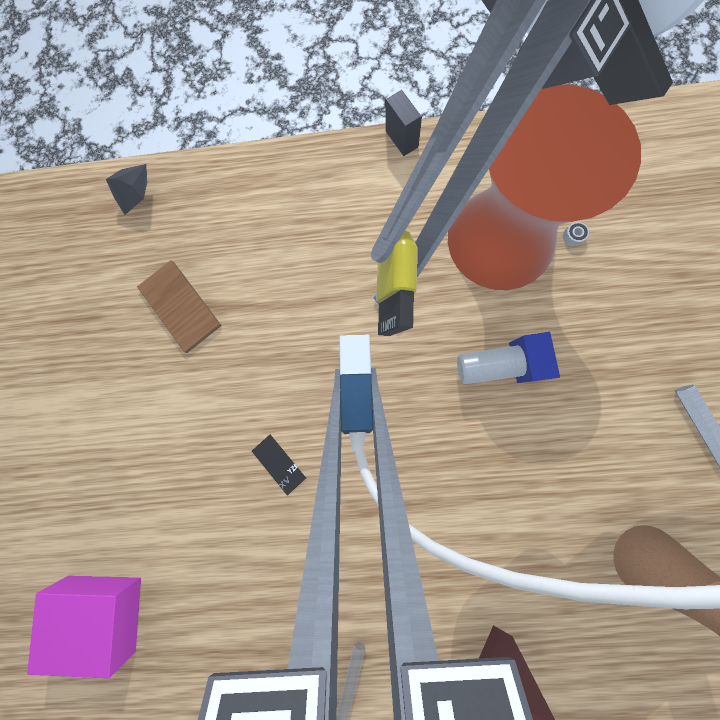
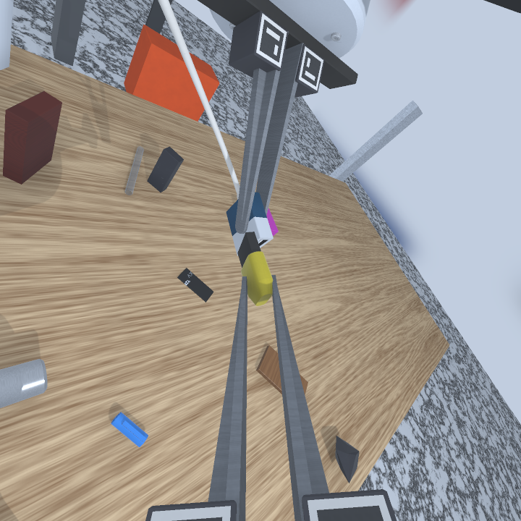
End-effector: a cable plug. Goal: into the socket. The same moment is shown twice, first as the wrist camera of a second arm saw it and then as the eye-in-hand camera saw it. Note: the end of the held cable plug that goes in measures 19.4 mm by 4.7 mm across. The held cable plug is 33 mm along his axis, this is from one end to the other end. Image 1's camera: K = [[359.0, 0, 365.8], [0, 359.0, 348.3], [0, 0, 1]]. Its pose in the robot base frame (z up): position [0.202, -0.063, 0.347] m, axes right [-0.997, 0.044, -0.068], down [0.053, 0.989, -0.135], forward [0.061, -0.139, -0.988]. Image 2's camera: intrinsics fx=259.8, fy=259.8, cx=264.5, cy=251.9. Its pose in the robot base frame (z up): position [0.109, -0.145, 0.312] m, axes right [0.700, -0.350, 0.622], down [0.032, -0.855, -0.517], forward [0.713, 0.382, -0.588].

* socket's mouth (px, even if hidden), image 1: (354, 345)
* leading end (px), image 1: (394, 331)
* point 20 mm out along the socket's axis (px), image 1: (353, 294)
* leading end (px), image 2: (245, 242)
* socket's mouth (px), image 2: (254, 247)
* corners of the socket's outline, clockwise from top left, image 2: (241, 254), (261, 239), (268, 239), (248, 254)
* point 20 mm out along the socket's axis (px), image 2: (263, 279)
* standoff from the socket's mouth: 2 mm
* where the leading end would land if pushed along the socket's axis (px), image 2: (244, 239)
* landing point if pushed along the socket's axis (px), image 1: (394, 336)
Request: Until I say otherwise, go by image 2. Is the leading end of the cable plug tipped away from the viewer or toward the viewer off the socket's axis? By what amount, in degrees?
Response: 9.1° away
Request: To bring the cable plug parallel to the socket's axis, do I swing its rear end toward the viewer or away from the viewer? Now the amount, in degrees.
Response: 9.1° away
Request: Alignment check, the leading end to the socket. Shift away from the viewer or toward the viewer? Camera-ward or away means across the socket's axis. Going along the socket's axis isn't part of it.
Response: away
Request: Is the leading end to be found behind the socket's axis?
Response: no
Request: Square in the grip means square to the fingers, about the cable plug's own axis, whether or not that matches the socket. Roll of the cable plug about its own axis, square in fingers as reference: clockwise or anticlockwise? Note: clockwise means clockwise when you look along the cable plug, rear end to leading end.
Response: clockwise
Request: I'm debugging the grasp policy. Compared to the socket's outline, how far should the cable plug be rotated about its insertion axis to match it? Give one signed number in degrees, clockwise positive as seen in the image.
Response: 17.3°
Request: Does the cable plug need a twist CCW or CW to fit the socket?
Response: It needs a 17.3° twist CW.
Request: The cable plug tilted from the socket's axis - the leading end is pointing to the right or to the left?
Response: left
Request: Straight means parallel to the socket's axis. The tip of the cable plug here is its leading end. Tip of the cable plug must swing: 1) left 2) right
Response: 2
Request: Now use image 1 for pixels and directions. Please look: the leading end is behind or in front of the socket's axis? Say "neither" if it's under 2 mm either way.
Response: in front
